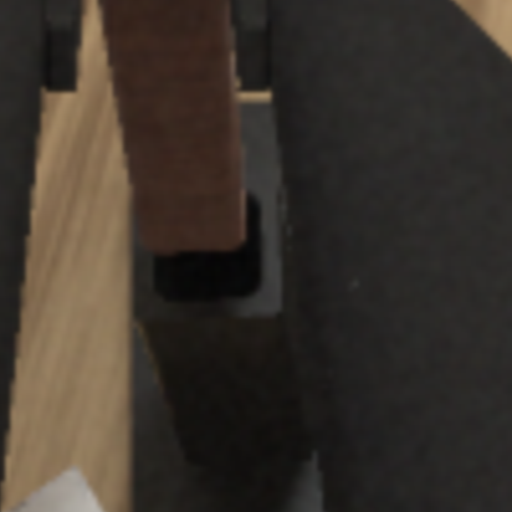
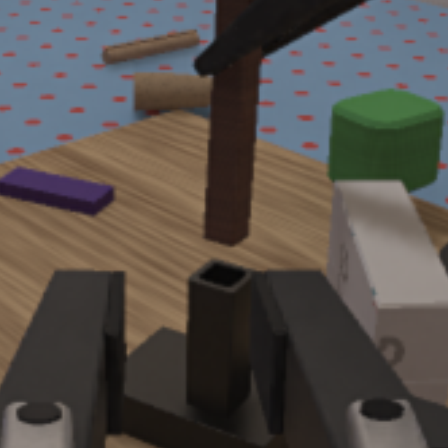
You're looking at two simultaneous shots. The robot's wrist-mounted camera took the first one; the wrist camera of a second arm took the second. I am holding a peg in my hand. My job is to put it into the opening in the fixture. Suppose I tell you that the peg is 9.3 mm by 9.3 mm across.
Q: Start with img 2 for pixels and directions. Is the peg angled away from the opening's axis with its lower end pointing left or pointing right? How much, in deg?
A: 2° left

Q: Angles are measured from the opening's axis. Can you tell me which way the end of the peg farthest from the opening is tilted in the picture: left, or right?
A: Right

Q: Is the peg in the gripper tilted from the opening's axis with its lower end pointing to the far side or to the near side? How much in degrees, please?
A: 3° to the near side

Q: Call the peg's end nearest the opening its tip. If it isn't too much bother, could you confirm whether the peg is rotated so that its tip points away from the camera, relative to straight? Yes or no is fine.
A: No
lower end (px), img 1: (191, 200)
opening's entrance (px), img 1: (205, 244)
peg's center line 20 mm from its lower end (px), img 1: (177, 95)
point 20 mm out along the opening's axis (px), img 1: (178, 148)
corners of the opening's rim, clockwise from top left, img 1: (151, 195), (257, 190), (261, 295), (152, 299)
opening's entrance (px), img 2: (222, 274)
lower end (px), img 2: (226, 237)
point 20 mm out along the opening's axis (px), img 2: (224, 203)
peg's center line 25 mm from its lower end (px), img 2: (232, 141)
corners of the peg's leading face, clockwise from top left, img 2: (200, 238), (218, 226), (251, 235), (233, 248)
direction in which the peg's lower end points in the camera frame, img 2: [-0.04, 0.95, 0.31]
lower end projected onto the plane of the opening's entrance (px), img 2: (224, 275)
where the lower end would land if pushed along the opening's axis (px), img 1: (205, 251)
